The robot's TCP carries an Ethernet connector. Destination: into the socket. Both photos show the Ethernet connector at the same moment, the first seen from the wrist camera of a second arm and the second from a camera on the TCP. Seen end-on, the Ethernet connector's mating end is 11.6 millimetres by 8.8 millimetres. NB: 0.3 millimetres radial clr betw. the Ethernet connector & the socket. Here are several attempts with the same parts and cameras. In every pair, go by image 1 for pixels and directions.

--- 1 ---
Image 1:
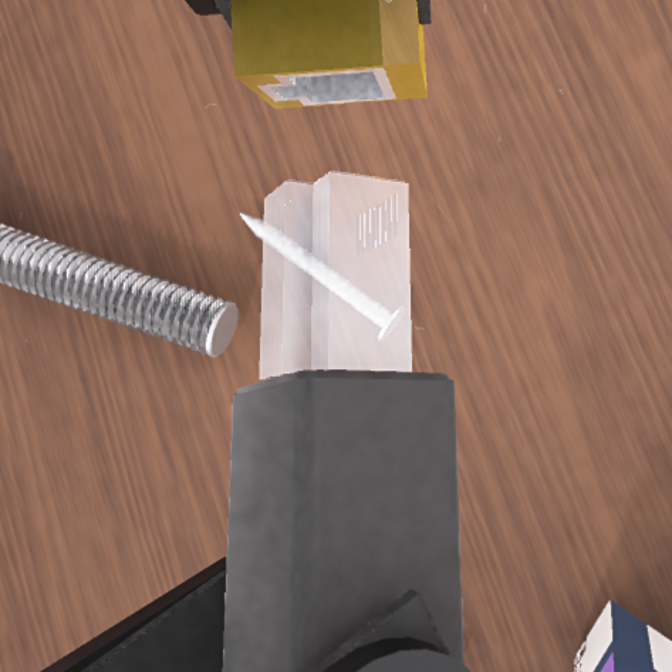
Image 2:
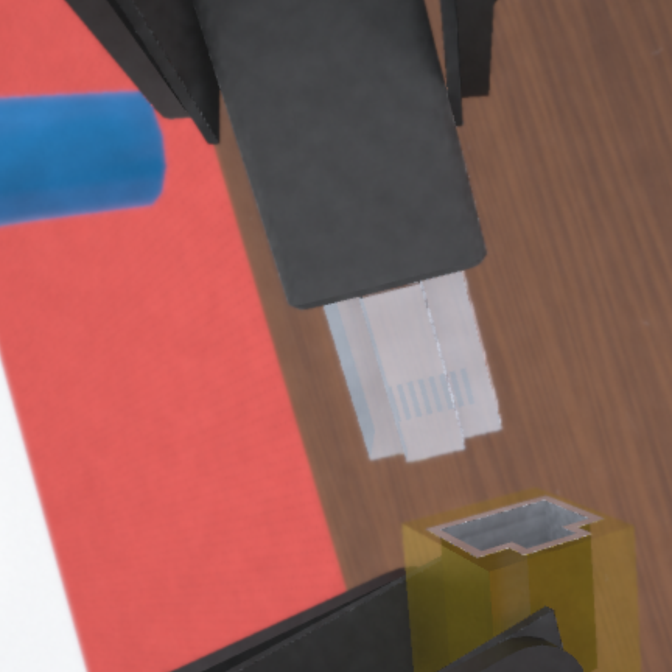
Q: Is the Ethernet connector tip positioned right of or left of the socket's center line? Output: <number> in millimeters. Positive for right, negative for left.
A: -0.7
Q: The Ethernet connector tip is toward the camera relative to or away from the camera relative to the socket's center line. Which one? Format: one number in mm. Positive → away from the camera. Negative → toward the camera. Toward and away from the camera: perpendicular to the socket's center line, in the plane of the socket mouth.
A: -7.4
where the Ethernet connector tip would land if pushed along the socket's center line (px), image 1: (331, 70)

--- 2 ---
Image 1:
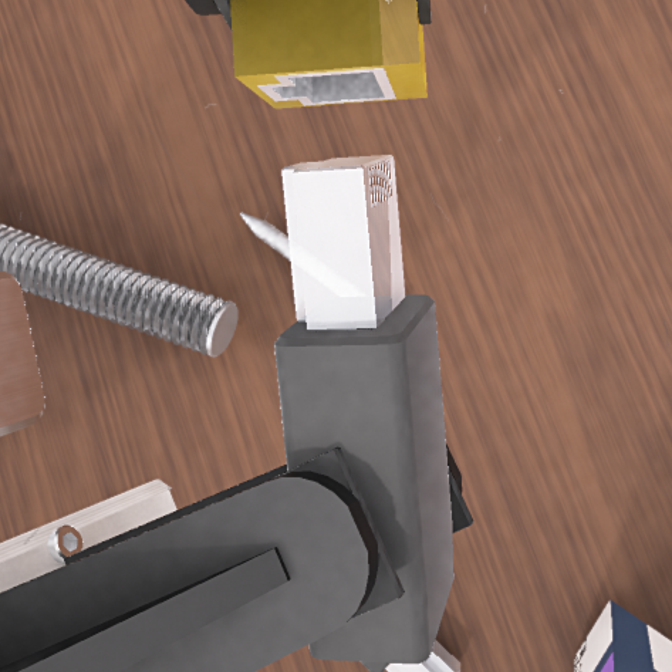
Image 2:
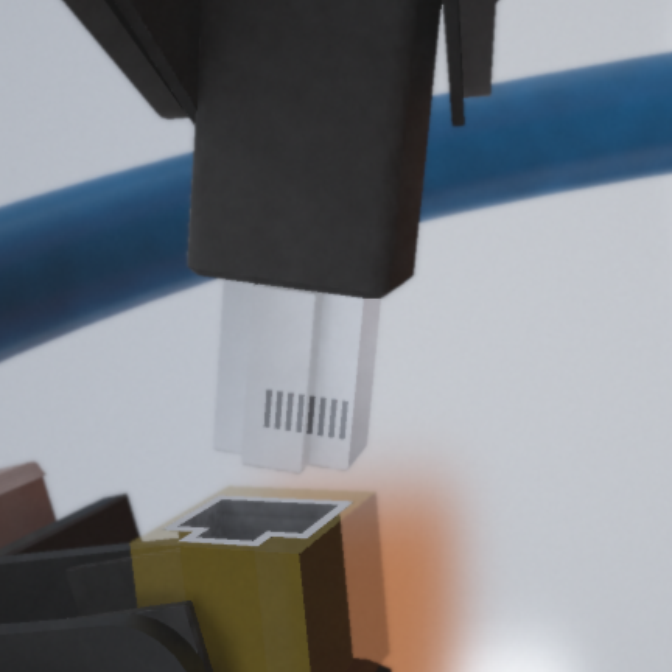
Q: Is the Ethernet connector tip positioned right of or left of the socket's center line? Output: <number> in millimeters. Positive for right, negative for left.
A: 0.0
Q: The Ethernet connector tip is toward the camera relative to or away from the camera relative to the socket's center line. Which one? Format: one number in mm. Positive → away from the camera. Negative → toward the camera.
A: 4.2
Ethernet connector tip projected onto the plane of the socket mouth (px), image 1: (341, 96)
